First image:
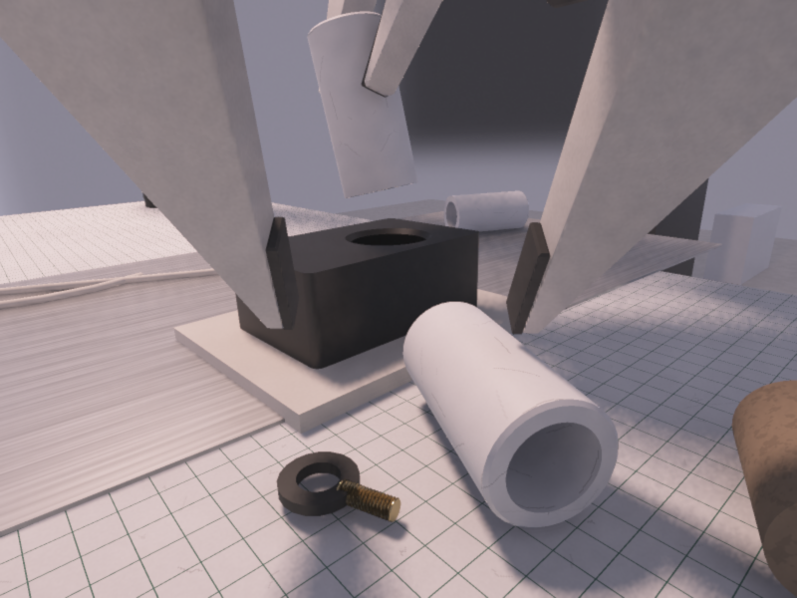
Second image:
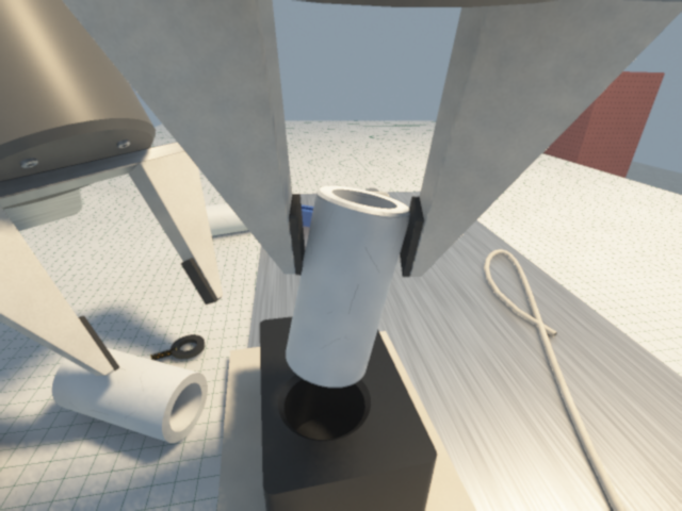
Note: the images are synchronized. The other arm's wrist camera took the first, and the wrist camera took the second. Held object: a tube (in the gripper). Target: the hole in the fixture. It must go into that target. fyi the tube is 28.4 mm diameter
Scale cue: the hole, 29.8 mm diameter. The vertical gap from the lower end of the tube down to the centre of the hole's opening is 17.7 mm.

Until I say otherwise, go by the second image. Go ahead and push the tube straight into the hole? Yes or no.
No. Swing the tube's rear end 11.1° to the left and 5.5° toward the viewer, pivoting on its lower end. Move the tube 0.6 mm to the left and 2.1 mm toward the viewer. Then guide it straight in.
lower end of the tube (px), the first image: [381, 190]
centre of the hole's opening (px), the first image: [388, 236]
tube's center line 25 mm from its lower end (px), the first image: [366, 122]
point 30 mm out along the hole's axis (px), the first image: [385, 156]
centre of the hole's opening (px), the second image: [324, 399]
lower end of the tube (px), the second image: [326, 358]
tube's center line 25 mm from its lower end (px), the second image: [341, 295]
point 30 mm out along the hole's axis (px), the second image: [324, 334]
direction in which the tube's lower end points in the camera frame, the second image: [-0.21, 0.91, 0.34]
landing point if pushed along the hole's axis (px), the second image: [326, 394]
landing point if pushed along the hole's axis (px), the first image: [382, 236]
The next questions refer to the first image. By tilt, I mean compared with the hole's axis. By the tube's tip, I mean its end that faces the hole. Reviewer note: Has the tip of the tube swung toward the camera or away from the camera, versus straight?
The tip has swung 6.7° toward the camera.
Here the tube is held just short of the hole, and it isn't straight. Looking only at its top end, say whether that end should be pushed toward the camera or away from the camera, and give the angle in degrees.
Toward the camera, 6.7°
